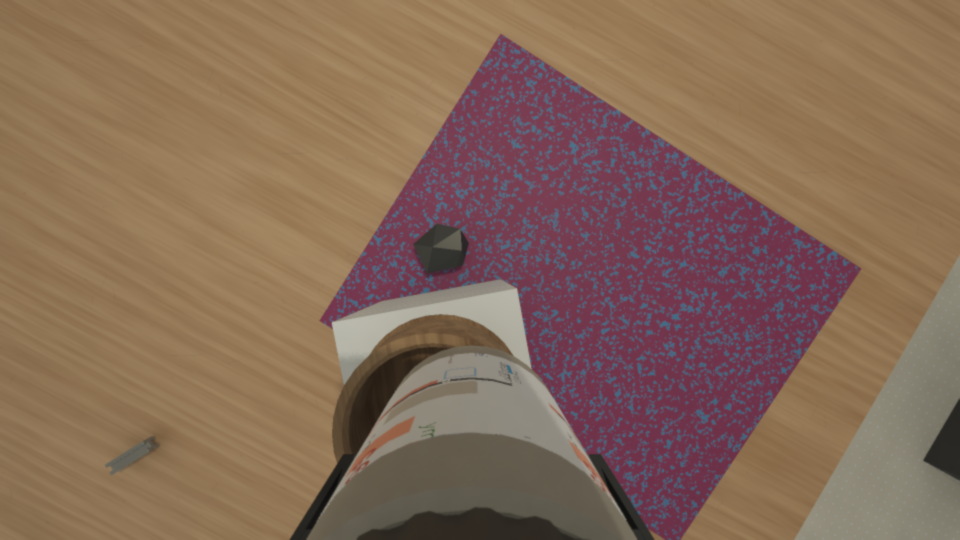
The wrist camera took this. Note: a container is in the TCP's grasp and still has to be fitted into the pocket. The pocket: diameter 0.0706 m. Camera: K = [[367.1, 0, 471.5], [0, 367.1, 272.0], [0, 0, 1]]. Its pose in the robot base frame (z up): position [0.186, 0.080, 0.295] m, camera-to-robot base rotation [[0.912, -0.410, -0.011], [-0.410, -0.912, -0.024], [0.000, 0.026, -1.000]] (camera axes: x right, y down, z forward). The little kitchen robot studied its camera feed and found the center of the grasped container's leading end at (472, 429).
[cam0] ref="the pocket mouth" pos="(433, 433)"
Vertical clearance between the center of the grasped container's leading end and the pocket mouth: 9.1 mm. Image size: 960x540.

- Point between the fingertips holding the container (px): (472, 470)
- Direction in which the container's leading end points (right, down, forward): [0.00, -0.03, 1.00]
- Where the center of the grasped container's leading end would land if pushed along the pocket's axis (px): (472, 419)

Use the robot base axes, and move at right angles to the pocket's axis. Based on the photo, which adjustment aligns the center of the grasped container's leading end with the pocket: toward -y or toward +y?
+y

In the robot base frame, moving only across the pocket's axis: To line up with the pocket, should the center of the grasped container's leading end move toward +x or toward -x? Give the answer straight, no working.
-x

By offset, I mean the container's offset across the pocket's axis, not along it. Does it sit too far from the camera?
No.

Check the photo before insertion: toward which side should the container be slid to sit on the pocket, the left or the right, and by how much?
The left, 15.2 mm

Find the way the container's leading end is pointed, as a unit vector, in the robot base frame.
[0.00, 0.00, -1.00]

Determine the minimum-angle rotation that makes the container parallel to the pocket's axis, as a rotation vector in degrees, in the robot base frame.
[0, 0, 0]
